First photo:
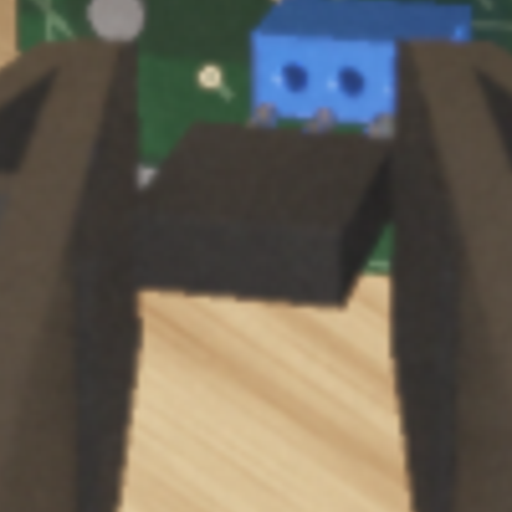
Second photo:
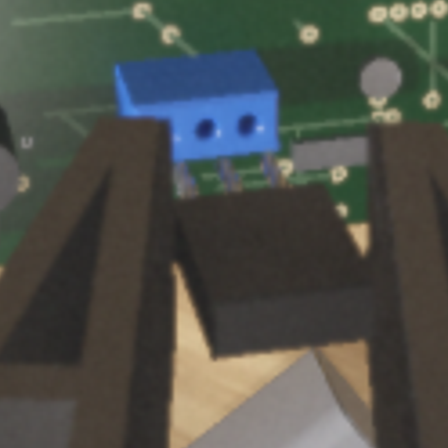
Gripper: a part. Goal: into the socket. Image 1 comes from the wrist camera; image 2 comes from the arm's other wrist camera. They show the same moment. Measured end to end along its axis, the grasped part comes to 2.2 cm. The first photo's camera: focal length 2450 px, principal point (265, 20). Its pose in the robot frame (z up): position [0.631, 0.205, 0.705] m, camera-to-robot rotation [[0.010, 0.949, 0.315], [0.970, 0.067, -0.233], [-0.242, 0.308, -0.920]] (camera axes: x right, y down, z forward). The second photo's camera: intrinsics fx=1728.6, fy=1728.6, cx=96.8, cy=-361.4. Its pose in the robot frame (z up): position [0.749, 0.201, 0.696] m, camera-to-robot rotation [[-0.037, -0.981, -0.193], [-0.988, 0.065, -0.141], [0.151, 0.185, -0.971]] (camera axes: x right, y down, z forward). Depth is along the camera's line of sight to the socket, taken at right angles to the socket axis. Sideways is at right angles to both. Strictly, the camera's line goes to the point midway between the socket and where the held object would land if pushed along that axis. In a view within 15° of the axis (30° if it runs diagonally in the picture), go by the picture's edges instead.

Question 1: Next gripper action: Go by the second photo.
It's lined up and straight, so guide it straight in.
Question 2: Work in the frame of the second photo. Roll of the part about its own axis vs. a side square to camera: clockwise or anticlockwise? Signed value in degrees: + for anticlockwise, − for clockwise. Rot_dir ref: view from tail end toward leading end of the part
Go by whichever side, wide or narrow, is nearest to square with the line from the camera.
-21
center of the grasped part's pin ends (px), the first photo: (326, 117)
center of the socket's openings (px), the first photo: (347, 83)
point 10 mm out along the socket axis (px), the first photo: (311, 140)
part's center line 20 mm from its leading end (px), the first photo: (240, 250)
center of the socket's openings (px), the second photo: (207, 130)
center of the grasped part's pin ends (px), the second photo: (224, 165)
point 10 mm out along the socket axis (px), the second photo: (235, 190)
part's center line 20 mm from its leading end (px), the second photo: (290, 309)
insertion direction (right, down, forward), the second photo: [-0.15, -0.19, 0.97]
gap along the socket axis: 6.1 mm
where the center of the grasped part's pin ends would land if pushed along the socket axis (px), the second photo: (207, 130)
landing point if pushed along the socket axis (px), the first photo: (347, 83)
